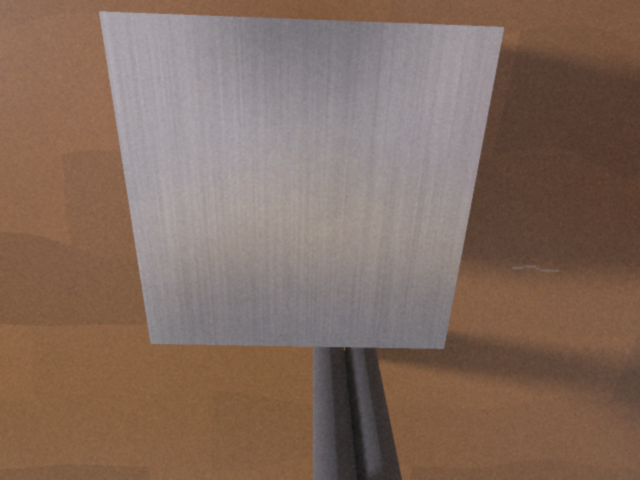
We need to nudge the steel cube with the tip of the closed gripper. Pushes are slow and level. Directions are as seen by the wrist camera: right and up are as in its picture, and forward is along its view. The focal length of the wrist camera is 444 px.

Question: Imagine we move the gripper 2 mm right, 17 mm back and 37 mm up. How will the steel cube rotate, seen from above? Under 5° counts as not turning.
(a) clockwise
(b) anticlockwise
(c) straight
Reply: b

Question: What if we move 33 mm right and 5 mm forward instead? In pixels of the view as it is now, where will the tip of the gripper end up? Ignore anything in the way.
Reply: [463, 348]

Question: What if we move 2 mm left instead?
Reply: [335, 353]
